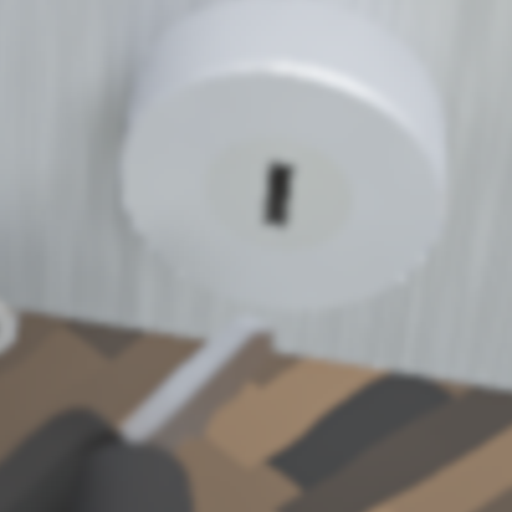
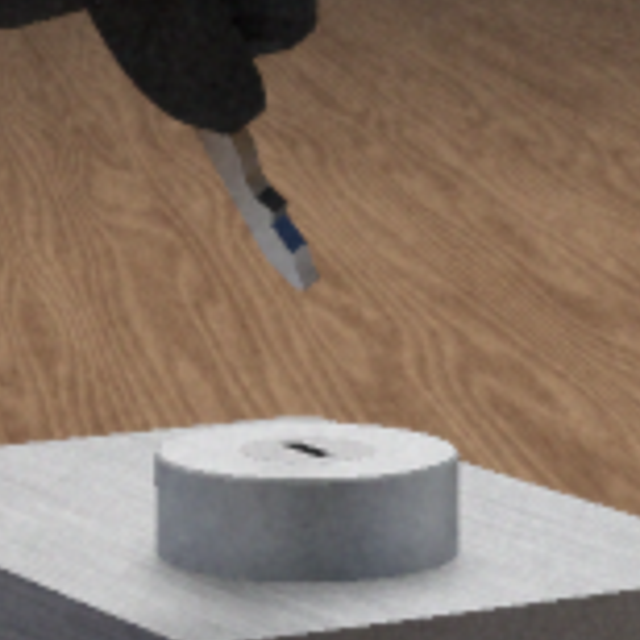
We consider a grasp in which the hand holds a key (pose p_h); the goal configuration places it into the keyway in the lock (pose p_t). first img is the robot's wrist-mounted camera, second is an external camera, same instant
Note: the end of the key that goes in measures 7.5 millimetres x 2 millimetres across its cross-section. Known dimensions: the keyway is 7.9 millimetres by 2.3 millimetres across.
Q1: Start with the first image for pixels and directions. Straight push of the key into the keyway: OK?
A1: No. Tilt the key's back end 32° right and 2° closer to the camera, pivoting on its tip. Then guide it straight in.
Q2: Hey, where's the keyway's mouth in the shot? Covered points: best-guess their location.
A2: (278, 194)
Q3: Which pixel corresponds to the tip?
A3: (263, 333)
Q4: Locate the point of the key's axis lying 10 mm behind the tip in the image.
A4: (189, 407)
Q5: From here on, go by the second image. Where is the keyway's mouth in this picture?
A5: (307, 449)
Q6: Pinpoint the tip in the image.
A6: (306, 282)
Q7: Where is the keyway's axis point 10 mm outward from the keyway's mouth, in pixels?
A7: (306, 348)
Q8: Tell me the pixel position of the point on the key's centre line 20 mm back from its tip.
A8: (211, 112)
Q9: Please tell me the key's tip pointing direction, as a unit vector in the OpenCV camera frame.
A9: [0.40, 0.75, 0.53]
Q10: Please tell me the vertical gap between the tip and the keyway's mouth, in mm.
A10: 16.5
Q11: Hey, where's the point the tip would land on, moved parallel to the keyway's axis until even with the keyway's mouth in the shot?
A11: (307, 450)
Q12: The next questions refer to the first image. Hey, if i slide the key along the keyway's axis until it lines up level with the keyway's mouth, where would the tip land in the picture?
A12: (278, 195)
